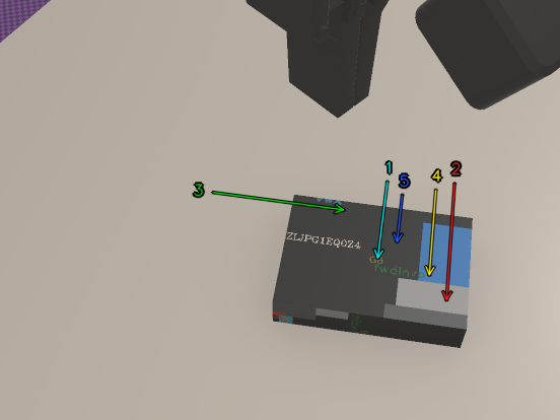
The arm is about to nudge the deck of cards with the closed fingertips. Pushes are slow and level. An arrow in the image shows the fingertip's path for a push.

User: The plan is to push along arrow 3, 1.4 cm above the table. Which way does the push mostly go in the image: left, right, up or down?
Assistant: right

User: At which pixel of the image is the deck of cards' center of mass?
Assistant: (374, 268)

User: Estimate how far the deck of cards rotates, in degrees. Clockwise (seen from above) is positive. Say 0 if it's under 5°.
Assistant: 25
